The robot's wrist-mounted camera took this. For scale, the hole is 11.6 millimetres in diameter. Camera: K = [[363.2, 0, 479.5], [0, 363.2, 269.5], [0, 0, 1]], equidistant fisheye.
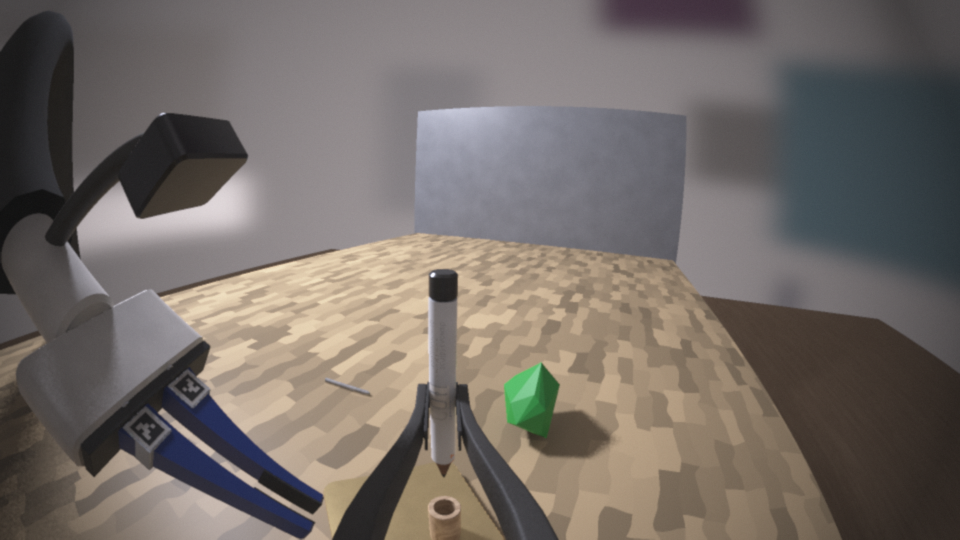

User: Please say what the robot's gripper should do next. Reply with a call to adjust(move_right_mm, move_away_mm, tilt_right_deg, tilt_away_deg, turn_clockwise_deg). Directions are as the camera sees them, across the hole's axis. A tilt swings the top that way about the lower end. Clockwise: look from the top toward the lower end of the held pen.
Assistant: adjust(0.0, 0.0, 0, 0, 0)
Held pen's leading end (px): (443, 476)
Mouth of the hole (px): (444, 507)
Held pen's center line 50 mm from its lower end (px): (442, 392)
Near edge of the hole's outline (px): (444, 515)
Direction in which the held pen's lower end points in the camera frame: [-0.04, 0.97, 0.23]
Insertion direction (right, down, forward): [-0.04, 0.97, 0.23]
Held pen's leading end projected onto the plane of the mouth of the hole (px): (444, 507)
